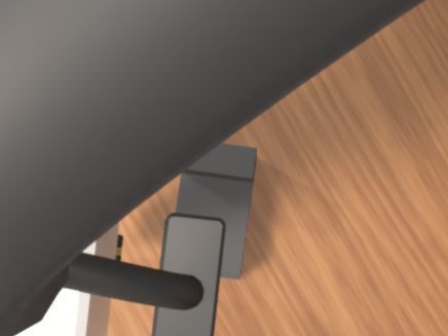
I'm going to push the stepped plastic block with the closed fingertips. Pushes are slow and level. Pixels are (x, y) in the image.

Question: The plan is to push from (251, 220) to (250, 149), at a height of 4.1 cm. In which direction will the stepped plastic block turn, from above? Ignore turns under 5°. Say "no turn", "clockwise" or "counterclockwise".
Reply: counterclockwise
